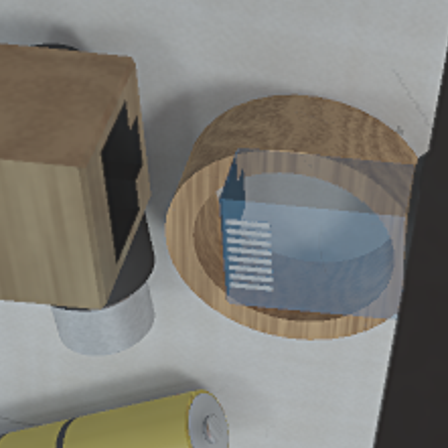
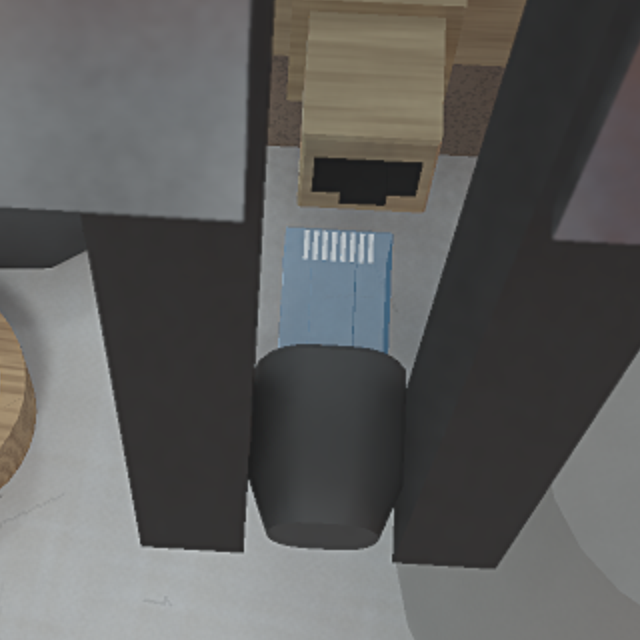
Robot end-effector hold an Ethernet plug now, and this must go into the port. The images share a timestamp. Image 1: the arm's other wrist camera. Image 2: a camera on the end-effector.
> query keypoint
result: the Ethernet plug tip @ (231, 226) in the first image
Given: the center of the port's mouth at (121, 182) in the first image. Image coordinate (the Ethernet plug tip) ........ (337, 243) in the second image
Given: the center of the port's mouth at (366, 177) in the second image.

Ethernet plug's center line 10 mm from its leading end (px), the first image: (351, 237)
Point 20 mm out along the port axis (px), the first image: (364, 206)
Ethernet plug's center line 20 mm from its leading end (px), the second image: (328, 411)
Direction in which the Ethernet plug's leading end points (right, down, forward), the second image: [0.07, -0.96, 0.27]
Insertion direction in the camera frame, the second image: [0.07, -0.96, 0.27]
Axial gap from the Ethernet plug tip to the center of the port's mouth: 9.0 mm
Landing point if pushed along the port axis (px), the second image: (340, 172)
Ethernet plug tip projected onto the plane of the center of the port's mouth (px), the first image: (122, 215)
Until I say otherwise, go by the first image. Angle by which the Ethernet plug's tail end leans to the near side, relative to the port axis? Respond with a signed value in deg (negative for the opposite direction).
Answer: -0.1
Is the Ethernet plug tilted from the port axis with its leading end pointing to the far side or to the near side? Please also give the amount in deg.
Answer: 0.1 degrees to the near side
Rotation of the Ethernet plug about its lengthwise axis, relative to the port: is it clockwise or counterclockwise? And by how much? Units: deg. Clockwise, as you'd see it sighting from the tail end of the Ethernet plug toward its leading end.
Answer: 0.4 degrees clockwise
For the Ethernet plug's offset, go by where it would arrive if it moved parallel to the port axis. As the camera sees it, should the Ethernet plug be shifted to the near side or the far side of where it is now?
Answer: the near side
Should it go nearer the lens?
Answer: Yes
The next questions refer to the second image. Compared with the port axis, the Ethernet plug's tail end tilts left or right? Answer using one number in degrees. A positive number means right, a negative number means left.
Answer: 0.0
